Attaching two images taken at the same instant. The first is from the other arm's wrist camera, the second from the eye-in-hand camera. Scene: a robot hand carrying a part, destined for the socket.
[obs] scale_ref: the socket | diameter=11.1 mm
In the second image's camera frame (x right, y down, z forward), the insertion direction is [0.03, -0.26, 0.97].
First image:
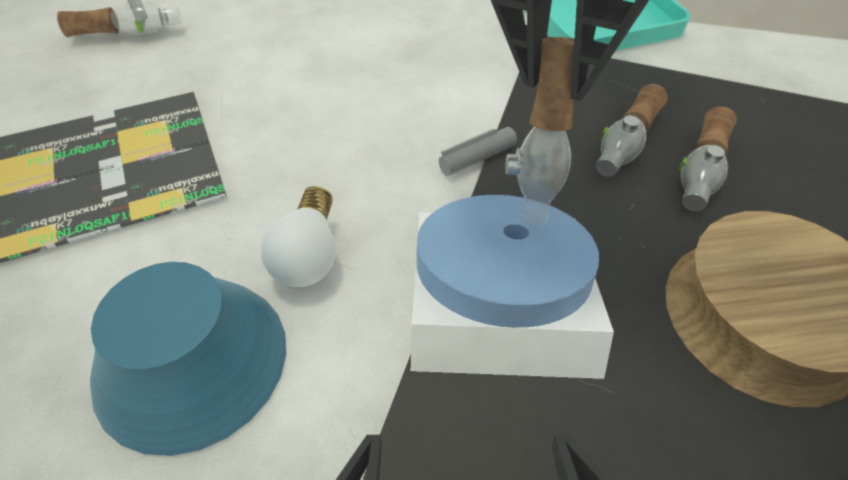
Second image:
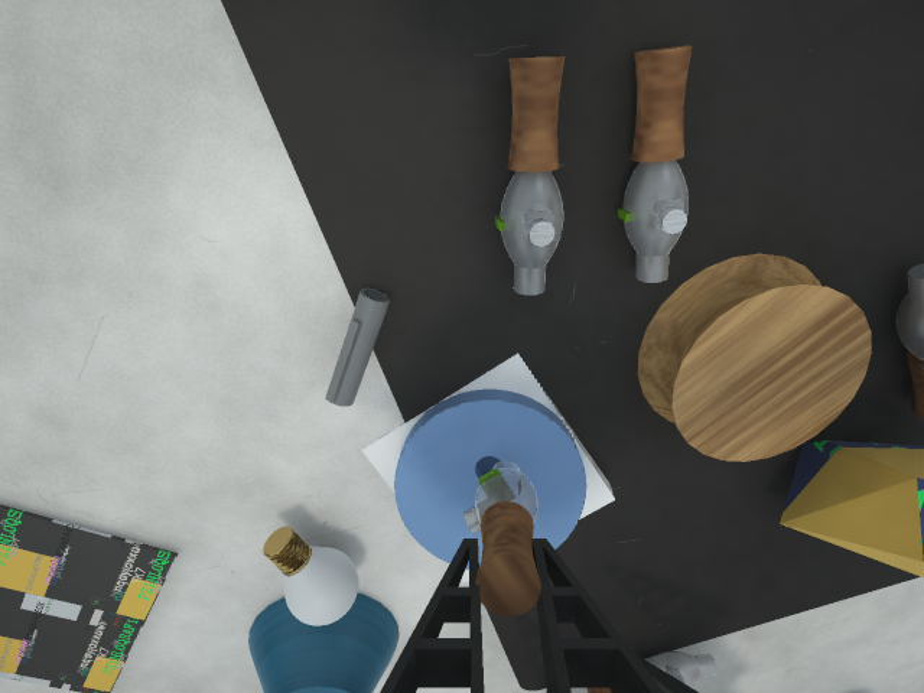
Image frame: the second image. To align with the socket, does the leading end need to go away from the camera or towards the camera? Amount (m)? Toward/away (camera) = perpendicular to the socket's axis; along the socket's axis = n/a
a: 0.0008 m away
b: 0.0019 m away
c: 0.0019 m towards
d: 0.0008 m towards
b
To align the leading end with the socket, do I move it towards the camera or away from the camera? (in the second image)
away
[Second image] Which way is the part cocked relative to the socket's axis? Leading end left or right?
right
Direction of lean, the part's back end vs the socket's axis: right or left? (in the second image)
left
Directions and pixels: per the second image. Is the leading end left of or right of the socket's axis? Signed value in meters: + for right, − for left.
0.0061
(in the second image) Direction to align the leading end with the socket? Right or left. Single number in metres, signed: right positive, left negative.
-0.0061
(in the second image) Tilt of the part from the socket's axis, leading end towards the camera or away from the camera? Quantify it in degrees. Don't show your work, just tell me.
7° away
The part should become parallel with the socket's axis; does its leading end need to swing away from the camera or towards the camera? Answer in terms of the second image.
towards
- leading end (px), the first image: (534, 218)
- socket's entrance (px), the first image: (516, 231)
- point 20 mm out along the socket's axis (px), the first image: (522, 191)
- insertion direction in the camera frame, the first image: [-0.02, 0.80, 0.60]
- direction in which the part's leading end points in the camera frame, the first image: [-0.05, 0.87, 0.50]
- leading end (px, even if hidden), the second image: (506, 473)
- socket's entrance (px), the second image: (489, 469)
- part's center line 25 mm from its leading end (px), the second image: (506, 503)
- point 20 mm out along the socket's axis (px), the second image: (490, 497)
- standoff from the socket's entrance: 0.0077 m
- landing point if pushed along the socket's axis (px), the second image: (505, 463)
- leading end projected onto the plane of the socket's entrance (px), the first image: (531, 234)
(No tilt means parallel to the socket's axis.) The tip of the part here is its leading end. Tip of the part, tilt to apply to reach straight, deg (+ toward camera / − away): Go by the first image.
-7°
